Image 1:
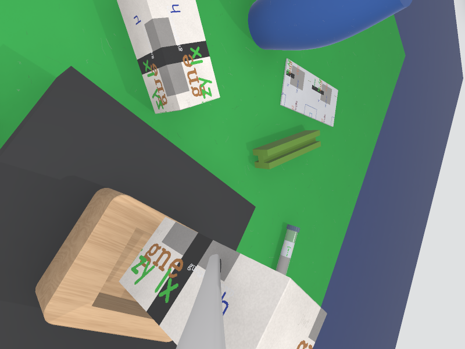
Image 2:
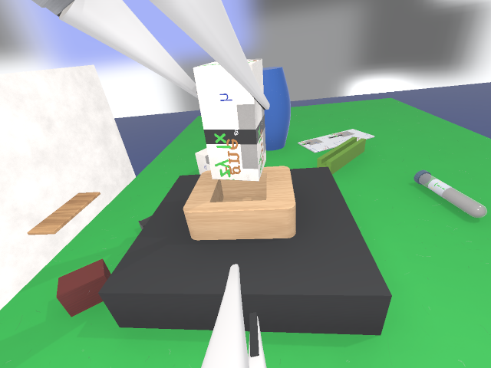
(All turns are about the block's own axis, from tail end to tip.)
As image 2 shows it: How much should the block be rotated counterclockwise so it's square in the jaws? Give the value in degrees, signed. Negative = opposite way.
-27

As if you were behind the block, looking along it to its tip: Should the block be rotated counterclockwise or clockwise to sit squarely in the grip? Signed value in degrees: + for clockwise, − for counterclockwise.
27
